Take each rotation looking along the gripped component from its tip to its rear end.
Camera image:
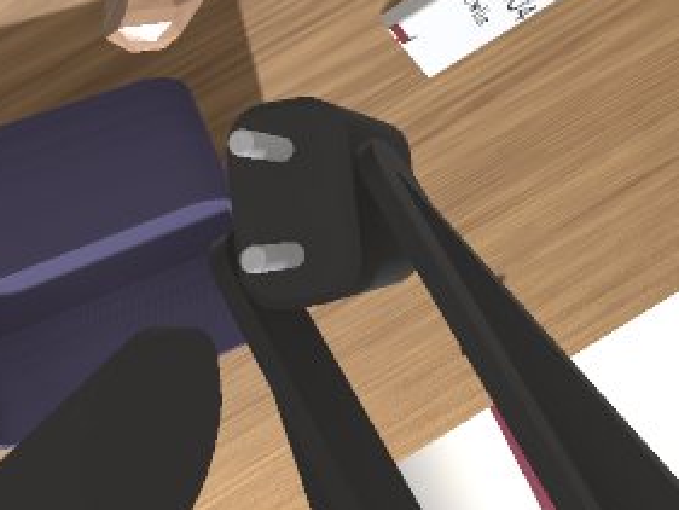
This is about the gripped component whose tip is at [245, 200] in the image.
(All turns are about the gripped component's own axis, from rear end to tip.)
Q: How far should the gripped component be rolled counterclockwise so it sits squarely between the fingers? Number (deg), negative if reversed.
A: 24
